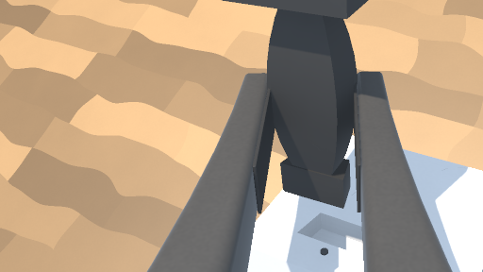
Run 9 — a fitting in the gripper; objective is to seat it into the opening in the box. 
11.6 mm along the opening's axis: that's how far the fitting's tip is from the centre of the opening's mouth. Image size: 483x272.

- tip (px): [320, 191]
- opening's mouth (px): [337, 232]
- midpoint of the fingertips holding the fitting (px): [314, 90]
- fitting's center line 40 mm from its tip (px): [309, 42]
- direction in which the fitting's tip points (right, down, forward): [0.04, 0.88, 0.48]
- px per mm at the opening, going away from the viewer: 2.9
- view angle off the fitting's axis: 50°
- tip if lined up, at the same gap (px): [336, 197]
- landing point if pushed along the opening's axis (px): [321, 225]
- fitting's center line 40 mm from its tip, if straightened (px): [313, 44]
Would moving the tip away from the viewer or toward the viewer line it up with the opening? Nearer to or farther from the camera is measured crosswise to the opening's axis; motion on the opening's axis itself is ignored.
toward
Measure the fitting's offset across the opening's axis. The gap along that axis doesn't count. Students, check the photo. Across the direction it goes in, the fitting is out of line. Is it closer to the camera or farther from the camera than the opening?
Farther
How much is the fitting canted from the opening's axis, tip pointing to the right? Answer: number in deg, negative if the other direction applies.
1
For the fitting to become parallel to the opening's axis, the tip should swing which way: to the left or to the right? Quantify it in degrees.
left, 1°
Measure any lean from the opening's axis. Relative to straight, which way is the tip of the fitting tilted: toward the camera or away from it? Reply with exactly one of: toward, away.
toward
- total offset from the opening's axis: 0.5 cm
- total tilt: 2°
